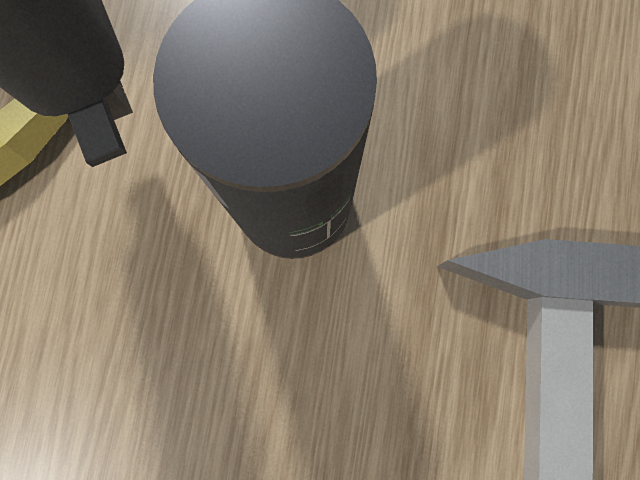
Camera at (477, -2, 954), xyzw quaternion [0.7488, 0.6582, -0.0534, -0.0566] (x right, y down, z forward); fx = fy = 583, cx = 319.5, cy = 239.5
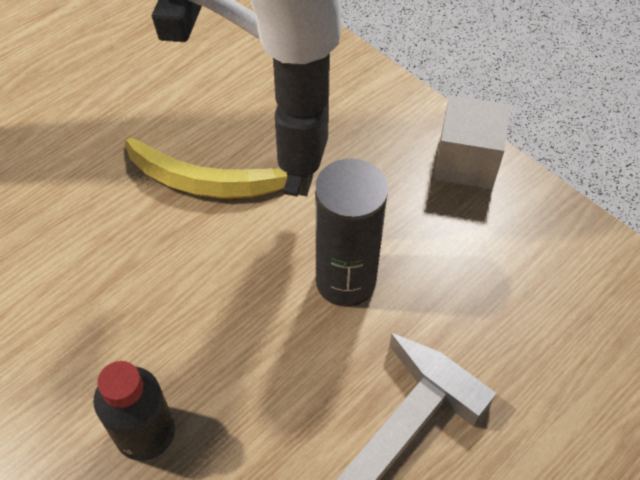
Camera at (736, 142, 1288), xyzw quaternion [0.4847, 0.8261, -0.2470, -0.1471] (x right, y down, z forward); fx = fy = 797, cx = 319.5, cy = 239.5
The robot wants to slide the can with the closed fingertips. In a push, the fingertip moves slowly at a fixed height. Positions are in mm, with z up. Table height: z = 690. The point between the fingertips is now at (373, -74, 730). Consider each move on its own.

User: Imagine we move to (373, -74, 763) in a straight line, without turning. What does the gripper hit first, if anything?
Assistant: Nothing

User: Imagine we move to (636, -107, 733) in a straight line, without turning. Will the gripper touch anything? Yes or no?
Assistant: Yes

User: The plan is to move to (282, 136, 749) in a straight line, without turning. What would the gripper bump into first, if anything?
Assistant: The can
